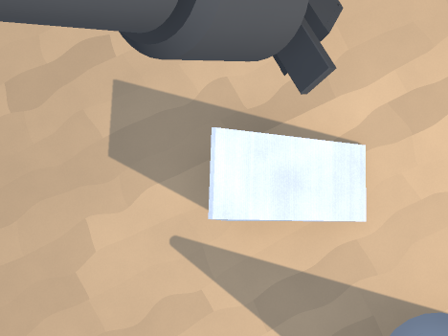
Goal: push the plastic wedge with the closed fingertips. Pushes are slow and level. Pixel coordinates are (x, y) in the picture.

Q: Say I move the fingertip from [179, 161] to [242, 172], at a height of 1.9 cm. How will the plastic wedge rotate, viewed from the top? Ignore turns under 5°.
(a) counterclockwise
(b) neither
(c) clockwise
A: b
